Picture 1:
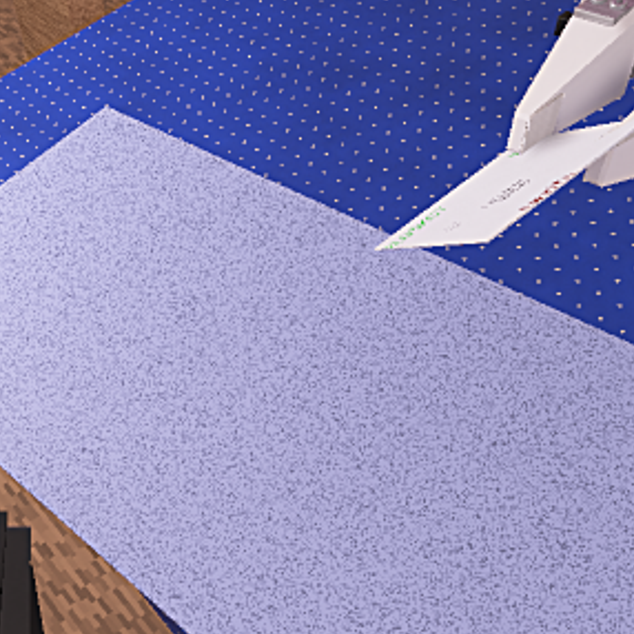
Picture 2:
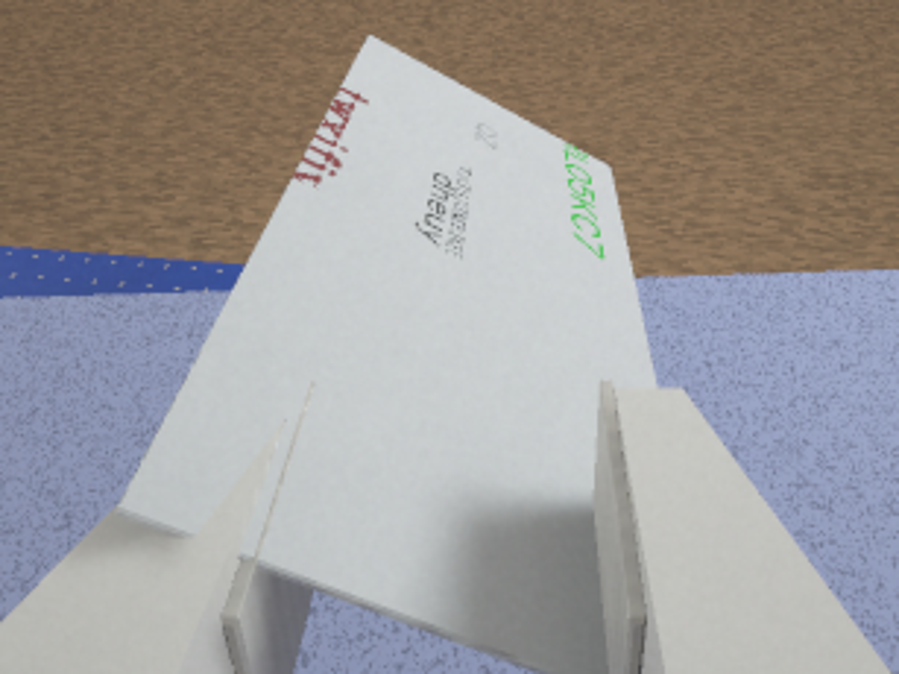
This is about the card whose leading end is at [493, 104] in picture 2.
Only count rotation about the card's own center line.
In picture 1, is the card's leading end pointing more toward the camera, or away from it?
Toward

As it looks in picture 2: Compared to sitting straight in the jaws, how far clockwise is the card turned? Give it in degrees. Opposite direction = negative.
32

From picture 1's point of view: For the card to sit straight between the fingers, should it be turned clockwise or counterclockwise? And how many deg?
32 deg clockwise

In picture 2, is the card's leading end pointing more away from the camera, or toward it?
Away
